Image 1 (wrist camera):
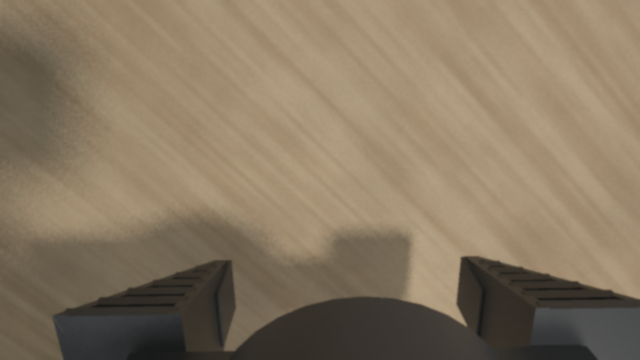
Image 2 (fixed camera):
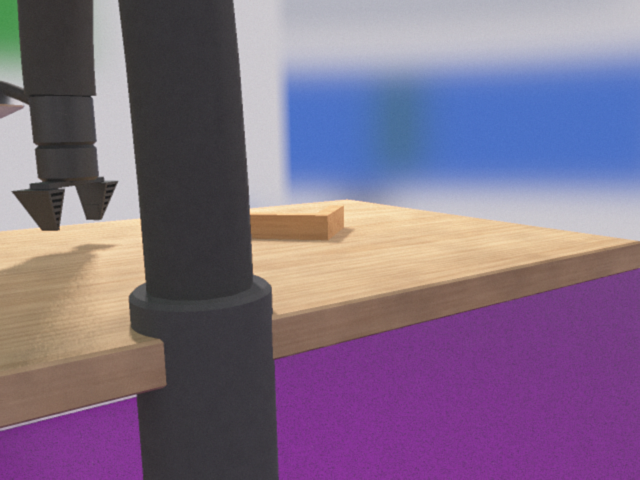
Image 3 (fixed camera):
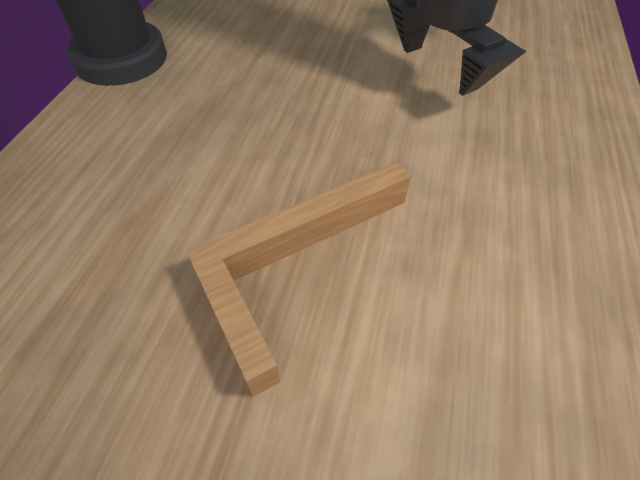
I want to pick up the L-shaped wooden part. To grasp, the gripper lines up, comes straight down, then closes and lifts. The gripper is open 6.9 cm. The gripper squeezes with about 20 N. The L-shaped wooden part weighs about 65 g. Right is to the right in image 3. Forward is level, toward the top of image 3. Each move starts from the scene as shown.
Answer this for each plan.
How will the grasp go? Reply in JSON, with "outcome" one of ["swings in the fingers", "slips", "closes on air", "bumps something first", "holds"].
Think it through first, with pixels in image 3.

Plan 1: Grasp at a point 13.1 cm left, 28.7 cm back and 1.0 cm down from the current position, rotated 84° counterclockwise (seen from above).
Open fingertips: (203, 442) and (330, 383)
Their height above the table: 1.5 cm
Way in: clear.
Between the pads: nothing. They close 0.6 cm to the side of it.
Answer: {"outcome": "closes on air"}

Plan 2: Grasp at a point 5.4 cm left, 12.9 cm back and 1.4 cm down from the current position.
Open fingertips: (363, 159) and (420, 219)
Their height above the table: 1.1 cm
Way in: clear.
The fingers overlap it by 1.6 cm from their tips.
Width at the pads: 1.6 cm
Once gripped, the pads press on it head-on.
Weight: about 65 g
Center of mass: (286, 253), 9.6 cm horizontally from the middle of where it's gripped
The pads can hold that.
Answer: {"outcome": "holds"}
